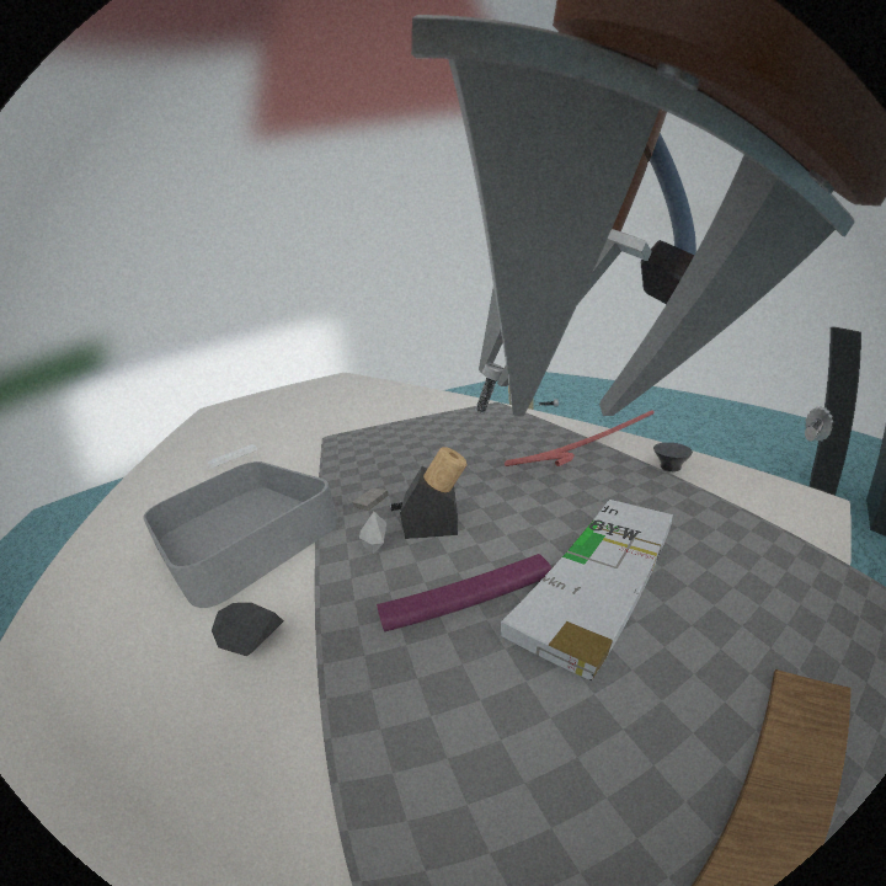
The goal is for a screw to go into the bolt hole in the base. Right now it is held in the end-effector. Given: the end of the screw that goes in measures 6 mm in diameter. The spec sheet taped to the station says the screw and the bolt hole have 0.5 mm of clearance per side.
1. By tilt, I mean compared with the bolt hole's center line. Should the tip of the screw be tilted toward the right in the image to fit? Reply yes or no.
no

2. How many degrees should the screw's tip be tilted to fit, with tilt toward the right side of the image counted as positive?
-10.8°

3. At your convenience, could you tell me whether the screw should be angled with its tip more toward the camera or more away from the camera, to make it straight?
Toward

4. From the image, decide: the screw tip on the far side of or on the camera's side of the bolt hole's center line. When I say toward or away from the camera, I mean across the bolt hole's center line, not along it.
camera's side

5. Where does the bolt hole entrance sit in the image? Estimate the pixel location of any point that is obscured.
(453, 455)

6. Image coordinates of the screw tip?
(480, 410)

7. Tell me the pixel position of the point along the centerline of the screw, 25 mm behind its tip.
(495, 369)

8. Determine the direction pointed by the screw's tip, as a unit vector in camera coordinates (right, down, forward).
[-0.27, 0.82, 0.51]

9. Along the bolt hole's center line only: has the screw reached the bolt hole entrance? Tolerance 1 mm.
no

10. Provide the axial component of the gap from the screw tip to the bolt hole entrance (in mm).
32.4 mm

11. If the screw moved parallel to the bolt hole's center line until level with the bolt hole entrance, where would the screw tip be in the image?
(450, 458)

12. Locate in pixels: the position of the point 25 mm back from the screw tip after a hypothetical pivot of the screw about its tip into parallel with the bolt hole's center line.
(504, 371)
